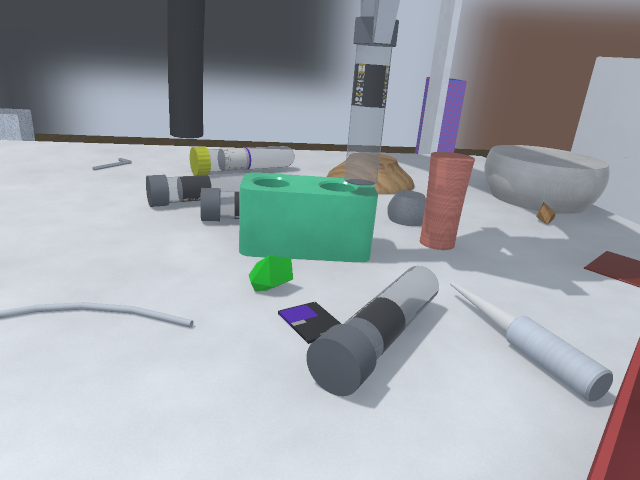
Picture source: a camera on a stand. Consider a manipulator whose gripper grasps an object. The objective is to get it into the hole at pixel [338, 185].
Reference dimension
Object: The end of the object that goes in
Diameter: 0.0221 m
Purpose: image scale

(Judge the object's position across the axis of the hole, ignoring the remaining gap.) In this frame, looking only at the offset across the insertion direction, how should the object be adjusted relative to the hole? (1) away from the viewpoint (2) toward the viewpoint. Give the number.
1

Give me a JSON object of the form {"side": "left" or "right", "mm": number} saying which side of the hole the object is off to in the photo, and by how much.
{"side": "right", "mm": 15.1}

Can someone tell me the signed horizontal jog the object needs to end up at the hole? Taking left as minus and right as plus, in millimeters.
-15.1 mm

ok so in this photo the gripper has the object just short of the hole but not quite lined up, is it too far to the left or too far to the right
too far to the right
